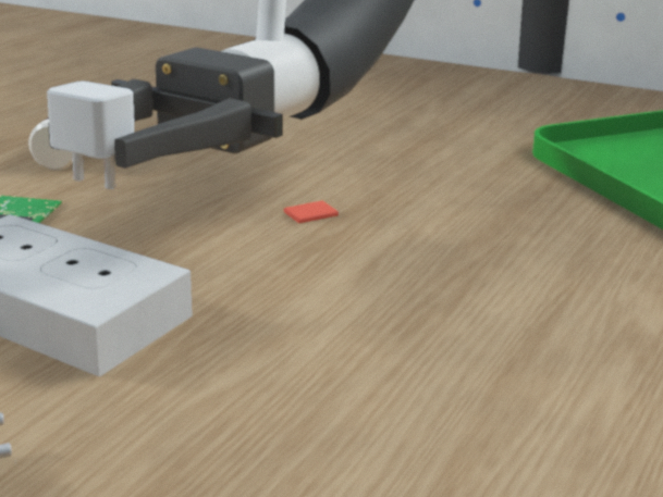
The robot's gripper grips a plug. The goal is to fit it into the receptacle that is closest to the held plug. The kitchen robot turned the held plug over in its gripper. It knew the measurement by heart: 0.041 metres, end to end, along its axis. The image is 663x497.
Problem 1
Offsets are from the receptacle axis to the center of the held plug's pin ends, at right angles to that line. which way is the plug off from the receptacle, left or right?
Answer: right
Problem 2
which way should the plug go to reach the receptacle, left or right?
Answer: left
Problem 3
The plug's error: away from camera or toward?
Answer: Away from the camera.
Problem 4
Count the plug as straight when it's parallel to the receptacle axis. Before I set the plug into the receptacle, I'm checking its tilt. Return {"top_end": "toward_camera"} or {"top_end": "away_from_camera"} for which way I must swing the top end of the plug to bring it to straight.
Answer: {"top_end": "toward_camera"}
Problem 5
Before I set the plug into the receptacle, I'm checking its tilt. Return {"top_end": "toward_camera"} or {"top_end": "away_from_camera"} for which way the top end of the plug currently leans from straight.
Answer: {"top_end": "away_from_camera"}
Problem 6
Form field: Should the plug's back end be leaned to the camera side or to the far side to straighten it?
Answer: The back end should be leaned 4° to the camera side.
